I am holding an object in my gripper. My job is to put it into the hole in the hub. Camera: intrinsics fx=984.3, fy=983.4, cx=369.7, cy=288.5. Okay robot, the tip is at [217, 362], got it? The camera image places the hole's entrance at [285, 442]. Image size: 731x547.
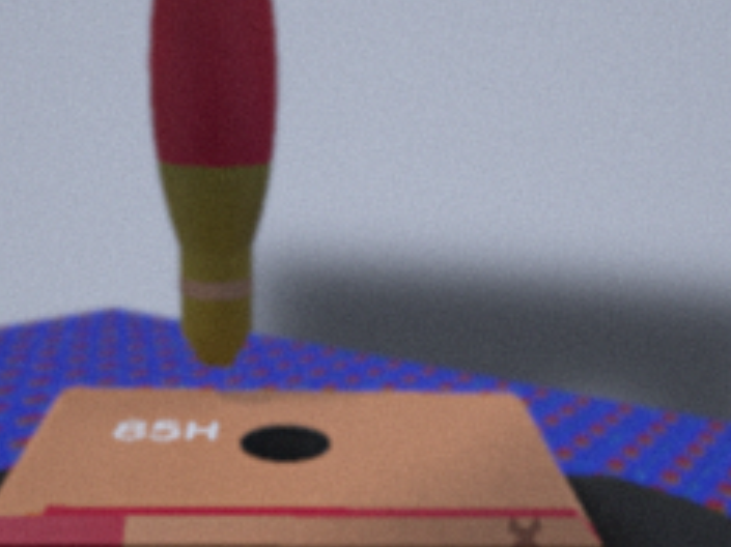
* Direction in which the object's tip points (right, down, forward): [-0.03, 0.97, 0.25]
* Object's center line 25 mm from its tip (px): [213, 47]
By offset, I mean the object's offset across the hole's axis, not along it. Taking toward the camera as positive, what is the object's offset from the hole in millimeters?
-9 mm
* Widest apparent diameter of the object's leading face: 35 px
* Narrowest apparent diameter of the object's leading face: 11 px
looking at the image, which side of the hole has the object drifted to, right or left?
left
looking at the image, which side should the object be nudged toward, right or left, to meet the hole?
right
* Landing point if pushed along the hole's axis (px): [217, 398]
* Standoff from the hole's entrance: 3 mm
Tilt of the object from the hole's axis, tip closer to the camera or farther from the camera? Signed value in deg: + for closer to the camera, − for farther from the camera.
1
